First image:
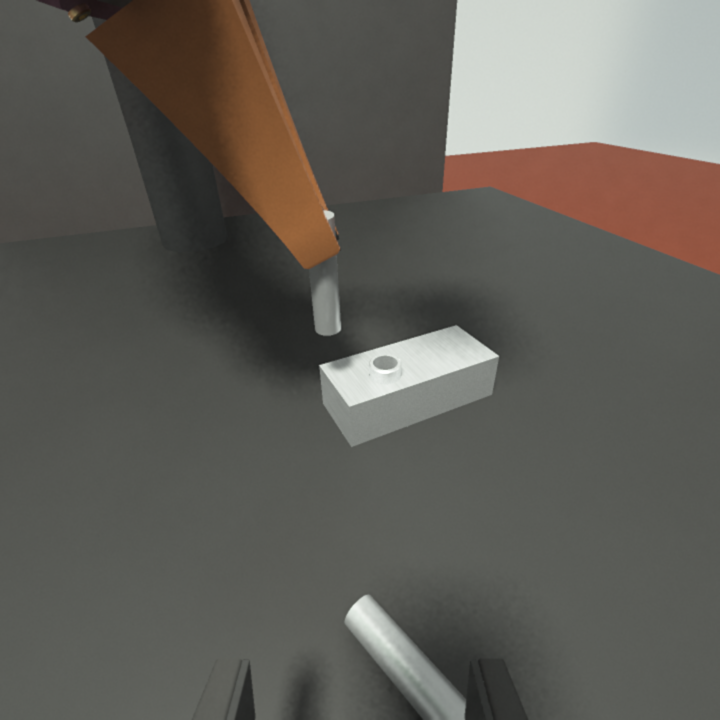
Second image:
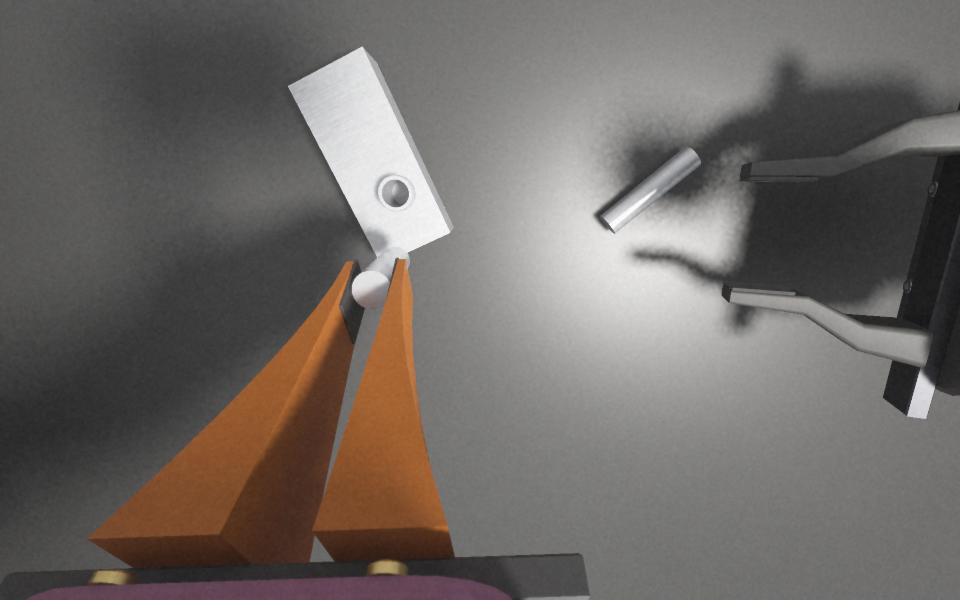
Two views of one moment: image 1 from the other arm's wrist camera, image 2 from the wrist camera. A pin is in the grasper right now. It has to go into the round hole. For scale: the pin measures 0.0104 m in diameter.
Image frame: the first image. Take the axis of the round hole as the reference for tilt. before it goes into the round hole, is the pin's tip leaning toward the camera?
no
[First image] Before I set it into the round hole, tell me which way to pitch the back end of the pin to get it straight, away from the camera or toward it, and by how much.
Away from the camera by 3°
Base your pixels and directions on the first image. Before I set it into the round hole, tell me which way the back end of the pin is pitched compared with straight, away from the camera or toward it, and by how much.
Toward the camera by 3°
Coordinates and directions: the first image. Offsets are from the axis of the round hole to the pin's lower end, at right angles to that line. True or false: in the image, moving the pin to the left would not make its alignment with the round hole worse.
False
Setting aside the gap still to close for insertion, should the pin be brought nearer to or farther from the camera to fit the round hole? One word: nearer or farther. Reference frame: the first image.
farther
